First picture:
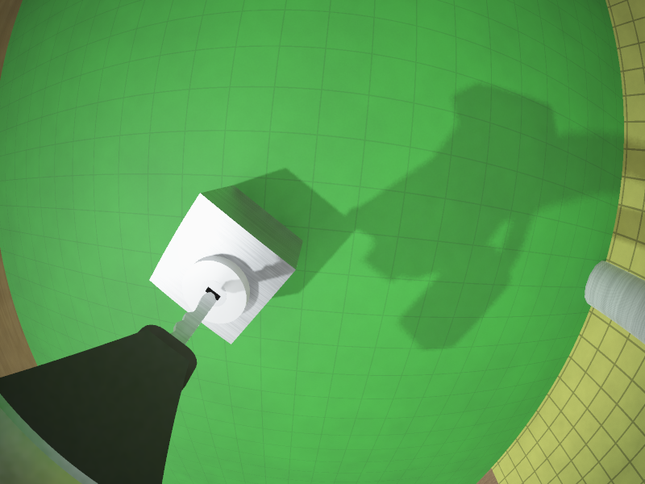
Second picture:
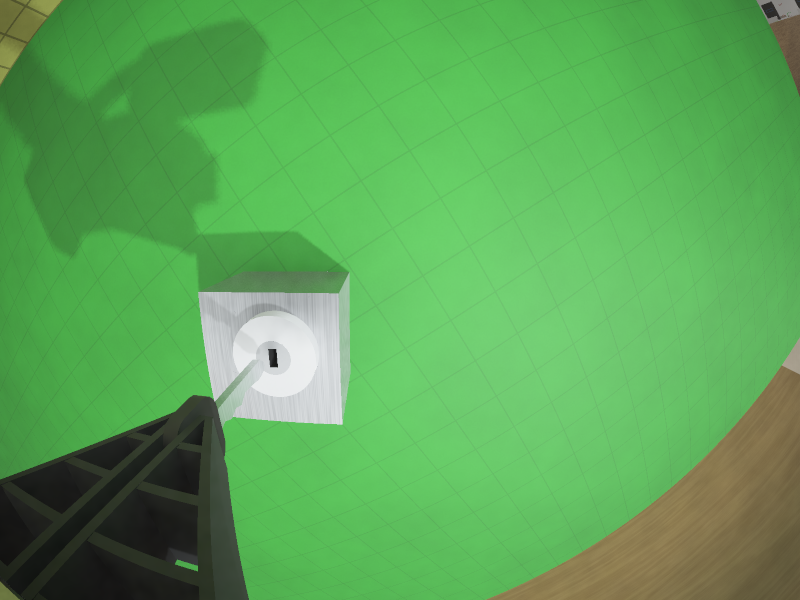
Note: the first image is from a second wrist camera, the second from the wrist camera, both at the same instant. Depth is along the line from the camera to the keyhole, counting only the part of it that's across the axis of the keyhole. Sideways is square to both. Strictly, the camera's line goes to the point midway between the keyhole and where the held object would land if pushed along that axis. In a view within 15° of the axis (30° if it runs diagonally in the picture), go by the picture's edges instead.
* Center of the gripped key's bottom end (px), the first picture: [211, 295]
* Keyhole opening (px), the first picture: [212, 293]
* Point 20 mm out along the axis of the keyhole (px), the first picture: [193, 317]
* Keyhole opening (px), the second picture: [273, 358]
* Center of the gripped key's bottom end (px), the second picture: [260, 364]
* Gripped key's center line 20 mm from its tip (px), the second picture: [236, 394]
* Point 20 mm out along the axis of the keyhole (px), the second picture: [254, 385]
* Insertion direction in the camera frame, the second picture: [-0.04, -0.23, 0.97]
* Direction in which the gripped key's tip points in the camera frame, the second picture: [0.00, -0.24, 0.97]
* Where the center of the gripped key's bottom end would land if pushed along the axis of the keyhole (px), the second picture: [265, 358]
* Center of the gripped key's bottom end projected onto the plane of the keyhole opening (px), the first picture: [215, 289]
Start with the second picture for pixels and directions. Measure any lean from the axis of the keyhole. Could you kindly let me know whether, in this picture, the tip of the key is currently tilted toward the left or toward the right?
The tip is tilted toward the right.
